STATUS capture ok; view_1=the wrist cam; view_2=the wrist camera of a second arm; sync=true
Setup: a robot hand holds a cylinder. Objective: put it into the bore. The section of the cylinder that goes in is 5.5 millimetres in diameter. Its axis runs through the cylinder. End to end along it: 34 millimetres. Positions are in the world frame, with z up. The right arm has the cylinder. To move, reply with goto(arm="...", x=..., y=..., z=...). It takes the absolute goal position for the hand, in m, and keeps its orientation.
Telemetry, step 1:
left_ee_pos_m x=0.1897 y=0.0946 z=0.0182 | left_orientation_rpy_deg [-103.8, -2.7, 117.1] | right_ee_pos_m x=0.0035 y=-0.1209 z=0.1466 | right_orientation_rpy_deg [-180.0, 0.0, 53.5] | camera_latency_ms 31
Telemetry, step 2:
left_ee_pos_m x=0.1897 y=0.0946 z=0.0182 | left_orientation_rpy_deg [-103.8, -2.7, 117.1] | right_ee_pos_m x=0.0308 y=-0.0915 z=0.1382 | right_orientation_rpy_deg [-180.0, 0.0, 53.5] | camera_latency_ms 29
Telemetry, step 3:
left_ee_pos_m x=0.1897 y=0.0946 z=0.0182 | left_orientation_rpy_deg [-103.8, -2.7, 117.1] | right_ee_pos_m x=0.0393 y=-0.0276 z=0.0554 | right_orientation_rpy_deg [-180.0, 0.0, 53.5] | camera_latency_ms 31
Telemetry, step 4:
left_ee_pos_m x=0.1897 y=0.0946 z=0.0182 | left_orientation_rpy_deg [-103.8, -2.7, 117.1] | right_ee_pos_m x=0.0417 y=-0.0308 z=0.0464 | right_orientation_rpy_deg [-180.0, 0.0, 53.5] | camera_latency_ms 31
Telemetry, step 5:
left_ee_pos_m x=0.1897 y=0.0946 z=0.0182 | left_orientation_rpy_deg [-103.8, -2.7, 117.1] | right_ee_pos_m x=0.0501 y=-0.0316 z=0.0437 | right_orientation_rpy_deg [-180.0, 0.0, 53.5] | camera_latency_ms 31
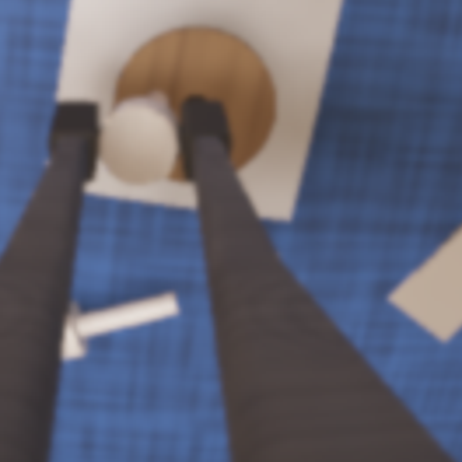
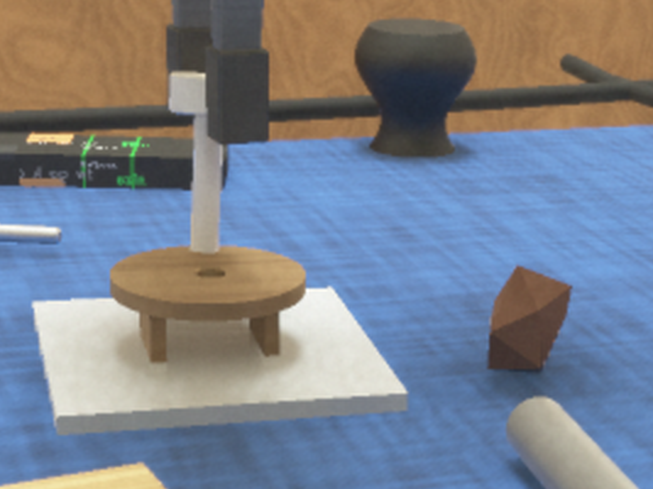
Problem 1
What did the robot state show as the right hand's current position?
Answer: x=0.0501 y=-0.0316 z=0.0437
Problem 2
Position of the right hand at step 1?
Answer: x=0.0035 y=-0.1209 z=0.1466
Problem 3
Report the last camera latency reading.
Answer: 31 ms
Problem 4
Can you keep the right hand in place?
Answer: goto(arm="right", x=0.0501, y=-0.0316, z=0.0437)
